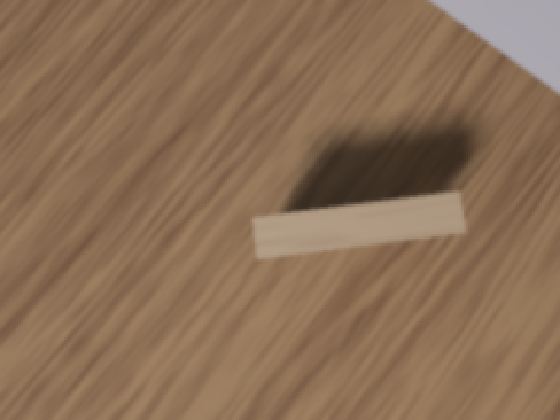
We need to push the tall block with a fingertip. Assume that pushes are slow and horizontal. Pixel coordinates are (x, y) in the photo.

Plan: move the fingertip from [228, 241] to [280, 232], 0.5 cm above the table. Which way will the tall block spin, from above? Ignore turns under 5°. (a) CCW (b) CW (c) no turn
c
